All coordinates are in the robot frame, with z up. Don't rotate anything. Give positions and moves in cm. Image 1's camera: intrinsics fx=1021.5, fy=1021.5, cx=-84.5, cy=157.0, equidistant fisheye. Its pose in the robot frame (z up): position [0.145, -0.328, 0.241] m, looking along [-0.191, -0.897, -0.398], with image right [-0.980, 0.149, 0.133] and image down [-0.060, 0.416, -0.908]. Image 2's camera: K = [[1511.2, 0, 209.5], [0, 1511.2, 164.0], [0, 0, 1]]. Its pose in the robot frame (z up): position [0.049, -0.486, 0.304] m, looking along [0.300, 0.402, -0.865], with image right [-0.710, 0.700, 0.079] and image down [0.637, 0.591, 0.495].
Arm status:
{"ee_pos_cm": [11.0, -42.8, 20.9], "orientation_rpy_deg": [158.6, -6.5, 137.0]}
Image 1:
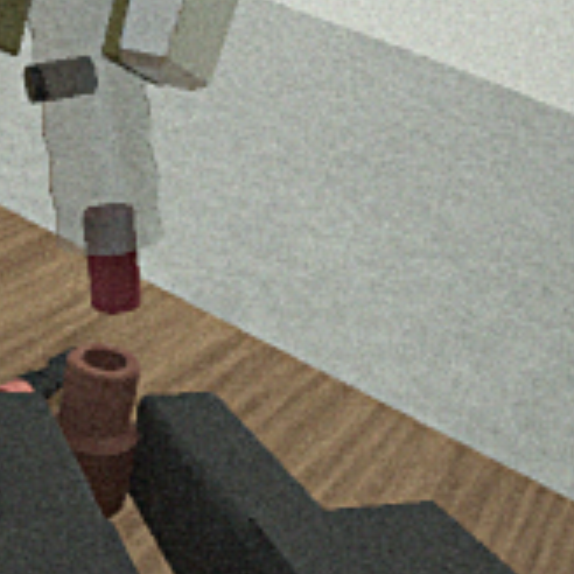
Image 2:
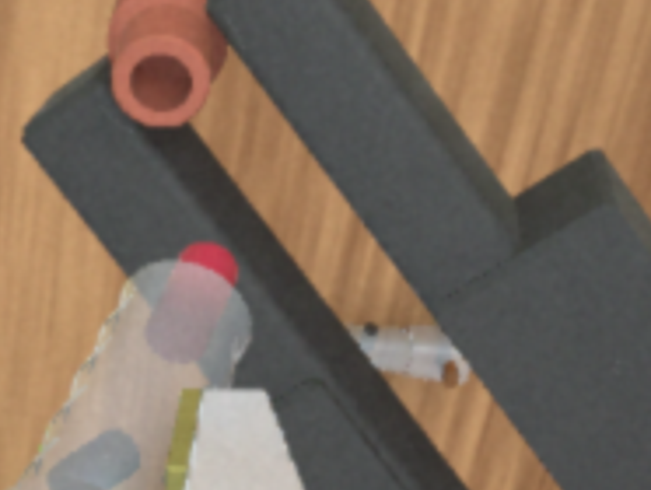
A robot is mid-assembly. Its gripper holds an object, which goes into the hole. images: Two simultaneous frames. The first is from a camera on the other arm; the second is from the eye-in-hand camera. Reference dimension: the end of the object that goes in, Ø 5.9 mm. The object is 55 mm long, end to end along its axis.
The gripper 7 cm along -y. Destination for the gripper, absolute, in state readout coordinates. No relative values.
[11.0, -49.8, 20.9]
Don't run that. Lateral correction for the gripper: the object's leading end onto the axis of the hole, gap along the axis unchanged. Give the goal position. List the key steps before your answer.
Now at [11.0, -42.8, 20.9]
Move by [-0.5, -1.3, -0.2]
x: 11.0 - 0.5 = 10.5
y: -42.8 - 1.3 = -44.1
z: 20.9 - 0.2 = 20.7
Answer: [10.5, -44.1, 20.7]
